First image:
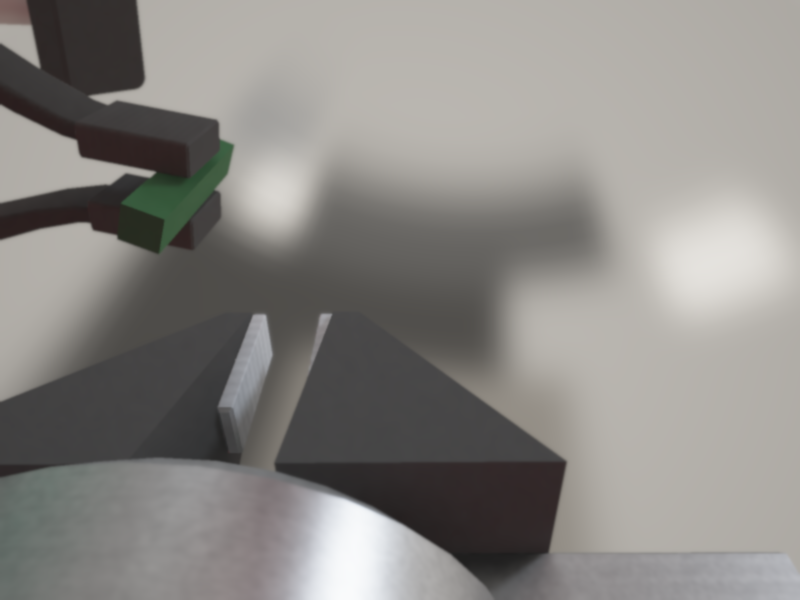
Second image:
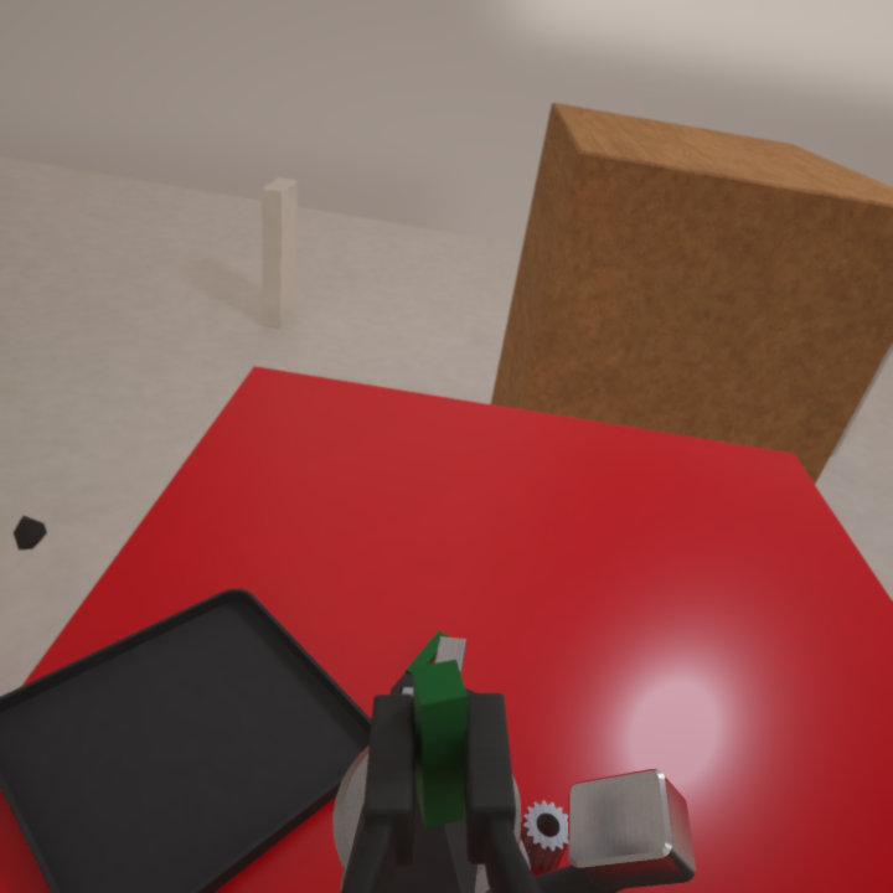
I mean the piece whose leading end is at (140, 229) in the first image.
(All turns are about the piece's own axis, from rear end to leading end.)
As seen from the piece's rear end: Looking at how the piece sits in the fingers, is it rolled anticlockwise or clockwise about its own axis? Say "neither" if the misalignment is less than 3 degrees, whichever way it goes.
Anticlockwise

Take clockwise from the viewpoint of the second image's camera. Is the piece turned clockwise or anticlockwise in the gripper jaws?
Anticlockwise

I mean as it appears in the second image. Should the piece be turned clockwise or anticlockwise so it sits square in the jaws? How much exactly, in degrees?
Clockwise, 12 degrees

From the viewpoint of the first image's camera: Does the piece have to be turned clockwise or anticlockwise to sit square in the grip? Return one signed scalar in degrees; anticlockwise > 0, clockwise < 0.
+12

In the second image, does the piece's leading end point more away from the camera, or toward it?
Away
